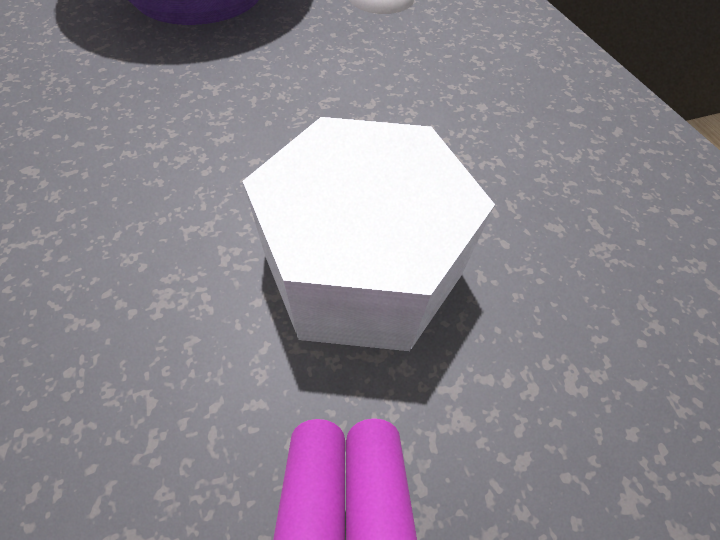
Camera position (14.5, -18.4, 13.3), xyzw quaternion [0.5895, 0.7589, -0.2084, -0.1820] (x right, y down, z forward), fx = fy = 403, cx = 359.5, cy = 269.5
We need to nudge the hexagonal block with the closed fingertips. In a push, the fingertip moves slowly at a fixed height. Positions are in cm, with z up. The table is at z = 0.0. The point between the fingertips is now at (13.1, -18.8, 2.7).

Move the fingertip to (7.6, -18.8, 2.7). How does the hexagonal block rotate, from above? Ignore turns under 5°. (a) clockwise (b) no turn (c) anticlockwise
c

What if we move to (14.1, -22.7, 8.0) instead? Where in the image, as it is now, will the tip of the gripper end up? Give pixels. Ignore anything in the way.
(25, 392)

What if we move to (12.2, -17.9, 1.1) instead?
(382, 435)

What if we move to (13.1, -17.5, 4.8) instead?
(410, 454)

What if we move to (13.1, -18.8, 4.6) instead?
(345, 438)

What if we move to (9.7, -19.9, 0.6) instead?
(338, 345)
